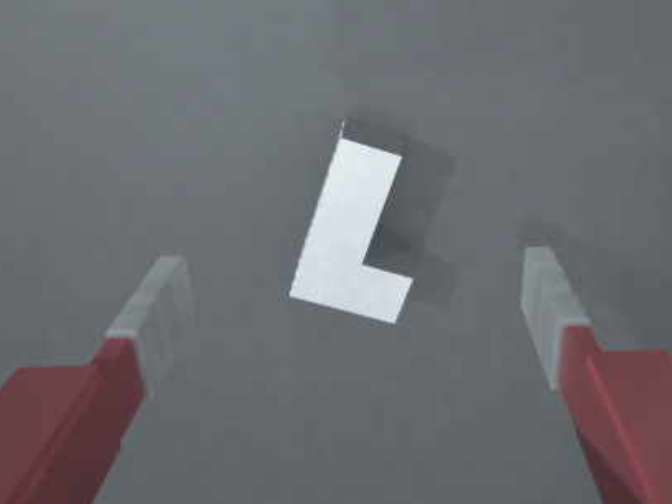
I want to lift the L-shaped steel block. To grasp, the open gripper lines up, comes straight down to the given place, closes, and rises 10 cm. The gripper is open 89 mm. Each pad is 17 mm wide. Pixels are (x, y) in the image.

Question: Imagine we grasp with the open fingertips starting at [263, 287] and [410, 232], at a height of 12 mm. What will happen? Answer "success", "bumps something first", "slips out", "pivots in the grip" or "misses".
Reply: success
